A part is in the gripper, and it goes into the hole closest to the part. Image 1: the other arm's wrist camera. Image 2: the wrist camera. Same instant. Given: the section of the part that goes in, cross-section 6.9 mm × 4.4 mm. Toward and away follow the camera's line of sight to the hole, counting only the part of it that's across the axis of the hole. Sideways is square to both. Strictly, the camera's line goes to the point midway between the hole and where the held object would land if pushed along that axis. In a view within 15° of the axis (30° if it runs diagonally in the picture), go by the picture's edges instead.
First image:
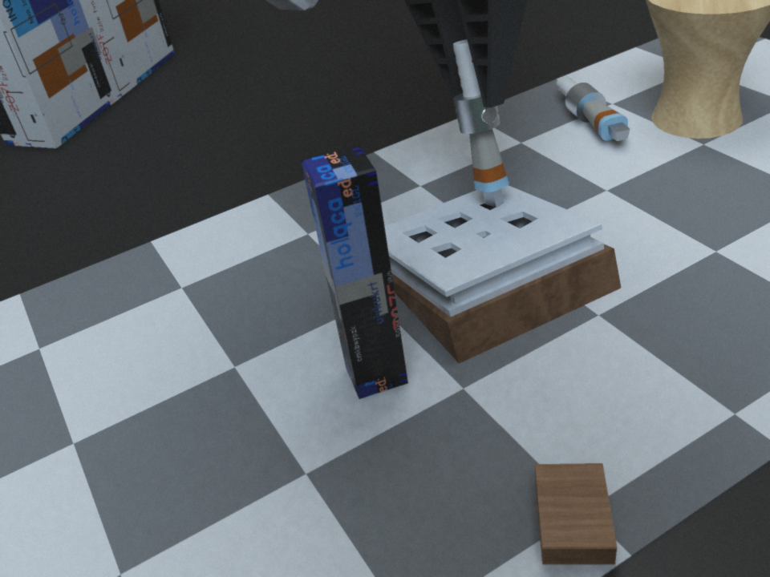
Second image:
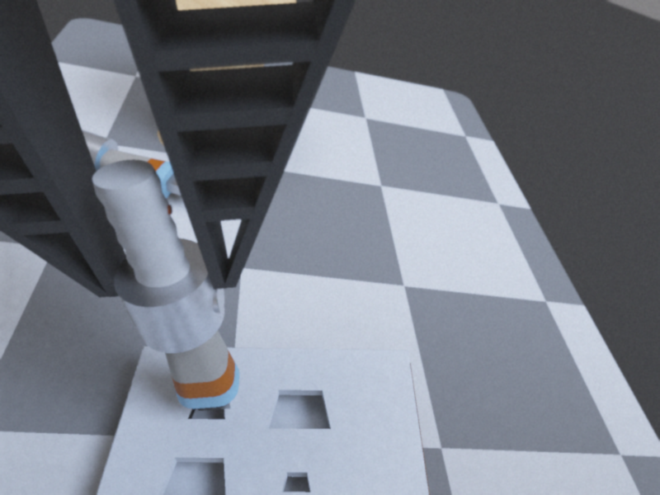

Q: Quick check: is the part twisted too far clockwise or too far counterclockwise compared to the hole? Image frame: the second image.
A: counterclockwise
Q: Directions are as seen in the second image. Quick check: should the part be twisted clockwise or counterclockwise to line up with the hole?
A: clockwise
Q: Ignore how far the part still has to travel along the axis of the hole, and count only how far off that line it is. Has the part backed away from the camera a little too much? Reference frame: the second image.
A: Yes
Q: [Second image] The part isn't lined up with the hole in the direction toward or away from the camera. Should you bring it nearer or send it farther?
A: Nearer
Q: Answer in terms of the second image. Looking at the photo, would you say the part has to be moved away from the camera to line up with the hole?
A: No
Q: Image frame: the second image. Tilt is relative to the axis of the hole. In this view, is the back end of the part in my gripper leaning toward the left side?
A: Yes
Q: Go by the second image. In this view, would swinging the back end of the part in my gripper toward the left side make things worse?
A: Yes
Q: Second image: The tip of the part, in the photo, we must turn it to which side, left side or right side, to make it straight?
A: left
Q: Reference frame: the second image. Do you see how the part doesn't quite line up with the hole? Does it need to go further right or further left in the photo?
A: It needs to go further left.
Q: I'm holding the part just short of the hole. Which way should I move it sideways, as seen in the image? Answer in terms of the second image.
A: Left.
